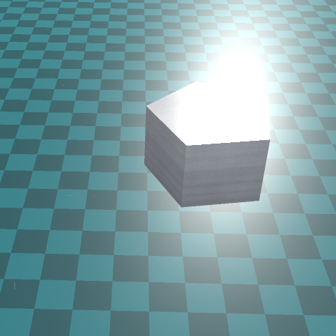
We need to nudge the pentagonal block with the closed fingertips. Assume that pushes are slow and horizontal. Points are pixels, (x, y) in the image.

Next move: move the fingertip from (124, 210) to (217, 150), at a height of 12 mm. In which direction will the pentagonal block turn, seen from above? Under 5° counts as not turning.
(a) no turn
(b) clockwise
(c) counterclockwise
c
